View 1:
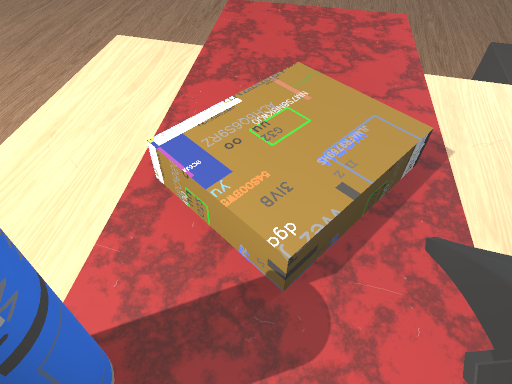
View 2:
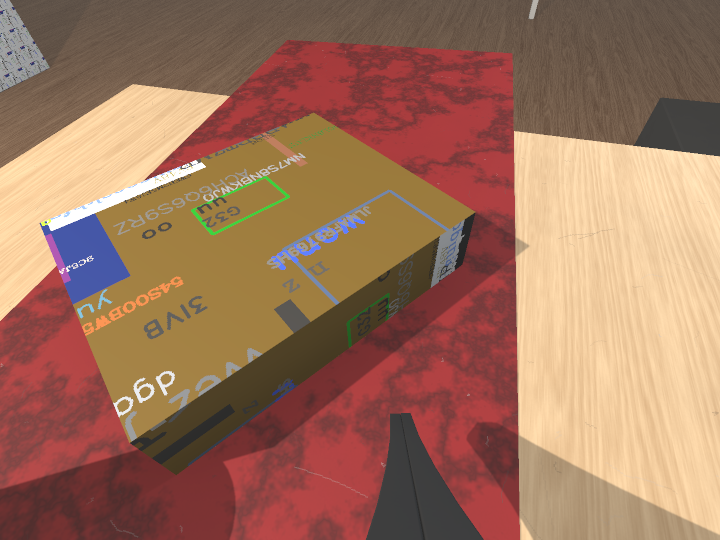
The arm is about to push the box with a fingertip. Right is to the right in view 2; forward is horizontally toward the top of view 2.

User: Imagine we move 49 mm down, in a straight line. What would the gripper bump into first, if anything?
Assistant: The table
